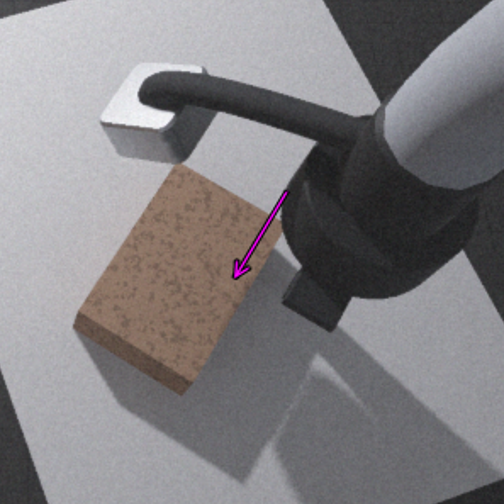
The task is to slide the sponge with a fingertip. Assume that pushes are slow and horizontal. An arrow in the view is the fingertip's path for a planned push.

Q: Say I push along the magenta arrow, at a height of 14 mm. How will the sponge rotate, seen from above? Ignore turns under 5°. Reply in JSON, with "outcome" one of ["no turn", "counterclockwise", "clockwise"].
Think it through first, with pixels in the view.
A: The push goes from (286, 192) to (235, 276).
In the view, it goes mostly down.
The center of mass is at (179, 276).
The push's line passes right of the center of mass.
Pushing down, right of the center of mass, turns it clockwise.
Answer: {"outcome": "clockwise"}
